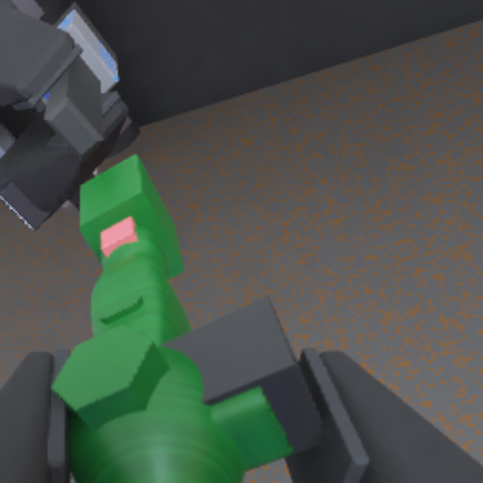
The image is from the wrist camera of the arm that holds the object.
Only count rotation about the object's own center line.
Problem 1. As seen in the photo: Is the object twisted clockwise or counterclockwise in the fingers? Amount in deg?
Counterclockwise, 30.1°
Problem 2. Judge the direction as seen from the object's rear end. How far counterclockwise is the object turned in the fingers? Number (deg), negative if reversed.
+30.1
